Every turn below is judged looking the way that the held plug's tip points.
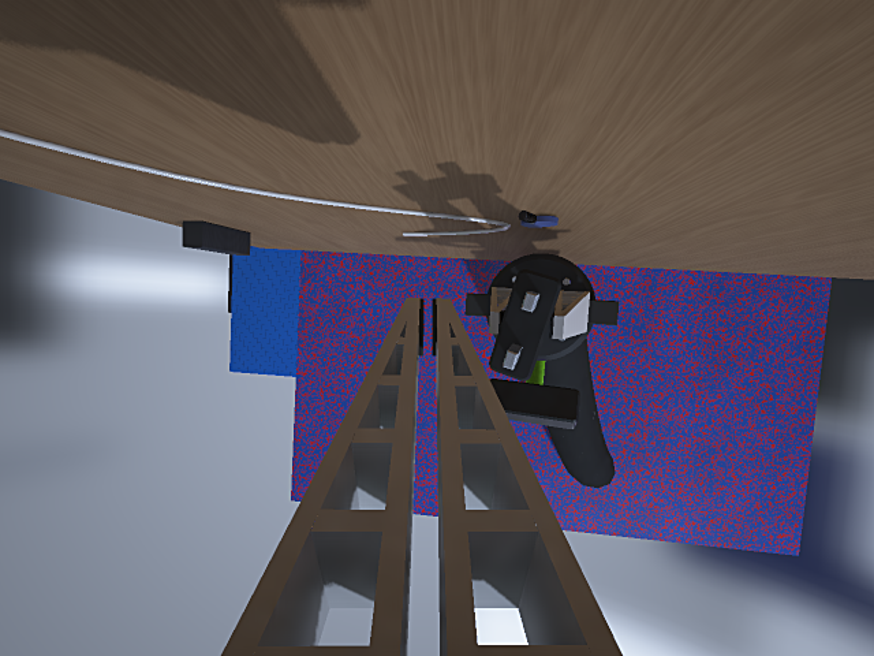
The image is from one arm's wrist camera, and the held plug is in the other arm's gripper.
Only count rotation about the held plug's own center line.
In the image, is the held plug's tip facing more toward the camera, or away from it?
Toward
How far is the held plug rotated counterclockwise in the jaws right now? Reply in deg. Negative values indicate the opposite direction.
14
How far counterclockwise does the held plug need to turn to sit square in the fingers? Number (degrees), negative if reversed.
-14
